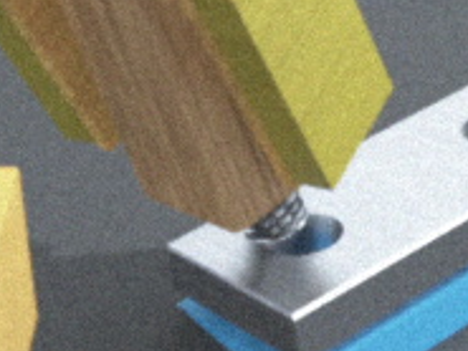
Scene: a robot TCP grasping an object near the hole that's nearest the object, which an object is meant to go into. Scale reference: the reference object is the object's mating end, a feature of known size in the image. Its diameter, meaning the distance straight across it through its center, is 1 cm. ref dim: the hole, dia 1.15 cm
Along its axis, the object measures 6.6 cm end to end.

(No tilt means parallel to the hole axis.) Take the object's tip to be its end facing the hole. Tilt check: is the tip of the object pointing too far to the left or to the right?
right

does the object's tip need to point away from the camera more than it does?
no

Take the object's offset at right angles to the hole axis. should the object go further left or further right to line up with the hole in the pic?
further right

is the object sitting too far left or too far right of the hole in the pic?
too far left

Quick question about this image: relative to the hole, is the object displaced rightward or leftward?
It's displaced leftward.
